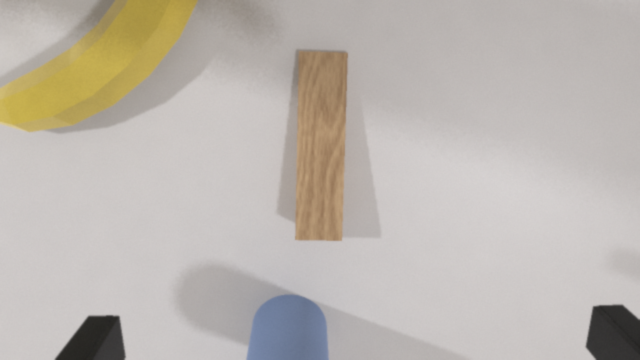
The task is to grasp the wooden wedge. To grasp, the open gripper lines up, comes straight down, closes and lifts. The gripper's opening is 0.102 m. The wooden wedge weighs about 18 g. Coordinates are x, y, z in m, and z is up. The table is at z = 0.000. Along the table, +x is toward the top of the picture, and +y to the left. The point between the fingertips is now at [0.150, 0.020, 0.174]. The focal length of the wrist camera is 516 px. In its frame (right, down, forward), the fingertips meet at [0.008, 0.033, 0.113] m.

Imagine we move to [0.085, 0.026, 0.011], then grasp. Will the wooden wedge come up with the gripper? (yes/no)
no

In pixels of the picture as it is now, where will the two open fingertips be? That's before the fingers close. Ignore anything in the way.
[224, 258] and [407, 255]
